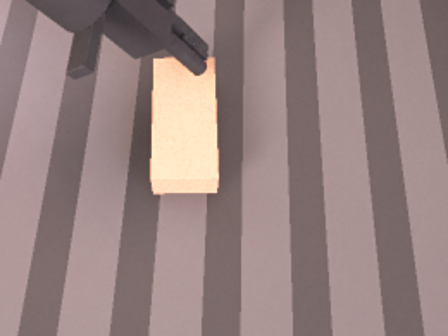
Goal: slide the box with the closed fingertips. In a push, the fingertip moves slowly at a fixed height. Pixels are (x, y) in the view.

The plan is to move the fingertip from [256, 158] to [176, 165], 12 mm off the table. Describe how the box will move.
It slides, and turns clockwise by about 40° (seen from above).
